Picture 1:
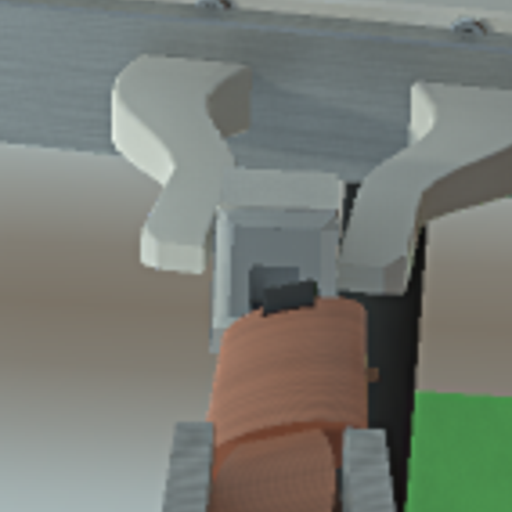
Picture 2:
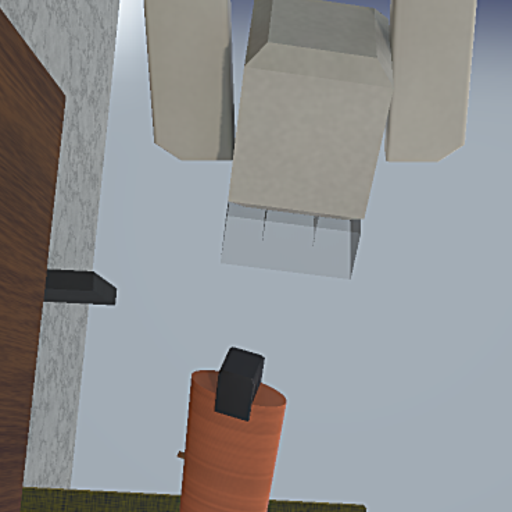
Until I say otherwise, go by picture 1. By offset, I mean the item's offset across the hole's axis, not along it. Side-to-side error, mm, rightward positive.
2.2 mm
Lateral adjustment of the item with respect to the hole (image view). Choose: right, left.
Left
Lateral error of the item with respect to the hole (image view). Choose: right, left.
Right
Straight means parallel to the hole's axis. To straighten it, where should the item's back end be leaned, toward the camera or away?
It should be leaned away from the camera.
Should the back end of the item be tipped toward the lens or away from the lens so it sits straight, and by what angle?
Away from the lens, 2°
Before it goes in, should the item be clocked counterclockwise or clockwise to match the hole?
clockwise
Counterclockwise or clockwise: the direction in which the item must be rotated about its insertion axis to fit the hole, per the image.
clockwise
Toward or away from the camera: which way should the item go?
Away from the camera
